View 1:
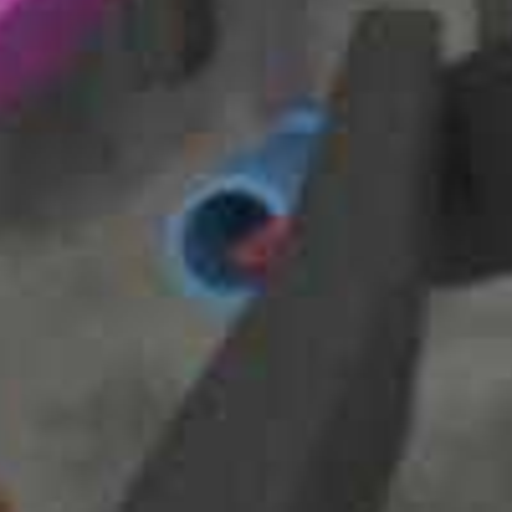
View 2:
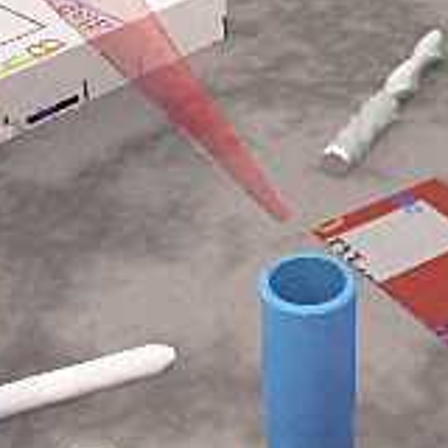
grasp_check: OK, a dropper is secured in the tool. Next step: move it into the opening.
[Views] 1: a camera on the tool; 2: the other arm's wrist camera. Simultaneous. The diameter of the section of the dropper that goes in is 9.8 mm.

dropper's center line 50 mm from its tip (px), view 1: [436, 182]
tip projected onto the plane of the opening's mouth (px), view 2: [284, 281]
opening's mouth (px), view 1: [230, 240]
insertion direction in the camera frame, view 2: [0.03, 0.84, 0.54]
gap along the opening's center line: 10.5 mm
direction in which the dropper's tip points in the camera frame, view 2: [0.49, 0.61, 0.62]
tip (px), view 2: [282, 217]
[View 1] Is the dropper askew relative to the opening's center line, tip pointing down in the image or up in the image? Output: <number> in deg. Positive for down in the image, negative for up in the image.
14
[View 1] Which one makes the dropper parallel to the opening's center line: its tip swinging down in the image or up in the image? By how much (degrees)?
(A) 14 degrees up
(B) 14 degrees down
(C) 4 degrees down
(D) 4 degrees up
A
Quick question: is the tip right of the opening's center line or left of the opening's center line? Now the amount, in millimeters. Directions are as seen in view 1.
right, 3.1 mm
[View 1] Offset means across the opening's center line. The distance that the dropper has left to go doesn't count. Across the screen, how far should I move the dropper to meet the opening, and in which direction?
3.1 mm to the left
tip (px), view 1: [242, 253]
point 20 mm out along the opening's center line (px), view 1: [193, 271]
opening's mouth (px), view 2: [307, 280]
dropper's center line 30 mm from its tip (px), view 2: [153, 64]
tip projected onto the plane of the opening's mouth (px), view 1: [259, 238]
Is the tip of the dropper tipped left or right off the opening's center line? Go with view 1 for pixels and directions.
left
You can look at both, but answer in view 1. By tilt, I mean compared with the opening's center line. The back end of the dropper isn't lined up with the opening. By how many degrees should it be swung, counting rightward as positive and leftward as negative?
-27°
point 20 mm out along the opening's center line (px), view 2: [305, 154]
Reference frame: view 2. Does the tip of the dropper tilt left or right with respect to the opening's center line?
right
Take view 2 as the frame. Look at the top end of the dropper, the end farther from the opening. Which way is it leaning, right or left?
Left
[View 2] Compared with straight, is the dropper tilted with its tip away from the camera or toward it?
It's tilted with its tip away from the camera.
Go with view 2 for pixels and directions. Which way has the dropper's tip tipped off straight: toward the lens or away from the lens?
Away from the lens, by 13°.
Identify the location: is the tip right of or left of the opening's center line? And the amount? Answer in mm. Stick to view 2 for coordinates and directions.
left, 3.1 mm
